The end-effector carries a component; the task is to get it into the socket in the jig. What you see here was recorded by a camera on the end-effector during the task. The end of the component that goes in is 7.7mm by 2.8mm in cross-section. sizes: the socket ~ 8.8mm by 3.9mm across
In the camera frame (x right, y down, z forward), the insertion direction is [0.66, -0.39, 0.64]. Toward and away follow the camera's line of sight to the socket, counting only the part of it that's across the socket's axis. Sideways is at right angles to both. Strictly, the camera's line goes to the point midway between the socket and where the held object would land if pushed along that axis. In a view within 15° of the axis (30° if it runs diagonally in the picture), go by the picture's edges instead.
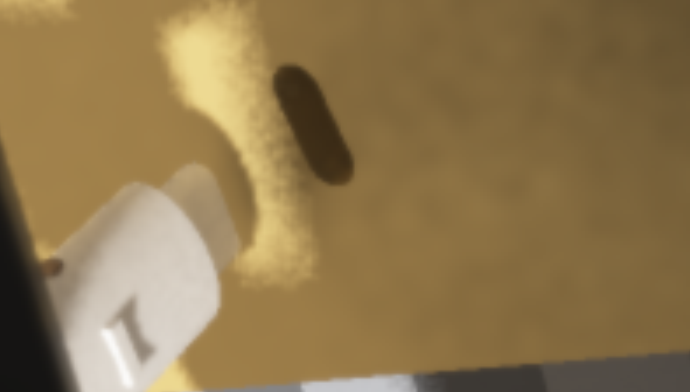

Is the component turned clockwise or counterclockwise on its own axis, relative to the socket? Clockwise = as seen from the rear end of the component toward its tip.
clockwise
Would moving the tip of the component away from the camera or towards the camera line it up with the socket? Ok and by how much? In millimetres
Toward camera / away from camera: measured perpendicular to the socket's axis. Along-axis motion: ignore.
10 mm towards
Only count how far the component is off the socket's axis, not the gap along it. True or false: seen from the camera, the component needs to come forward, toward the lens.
True
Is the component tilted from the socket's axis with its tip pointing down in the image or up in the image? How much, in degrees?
7° up
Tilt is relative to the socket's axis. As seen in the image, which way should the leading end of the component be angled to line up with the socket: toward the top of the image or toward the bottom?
bottom
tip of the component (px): x=212, y=208
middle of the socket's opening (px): x=313, y=125
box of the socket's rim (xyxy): [272, 64, 354, 186]
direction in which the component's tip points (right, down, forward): [0.60, -0.50, 0.62]
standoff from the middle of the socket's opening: 3 mm
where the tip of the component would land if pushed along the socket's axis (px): x=235, y=191
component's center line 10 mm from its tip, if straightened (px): x=117, y=279
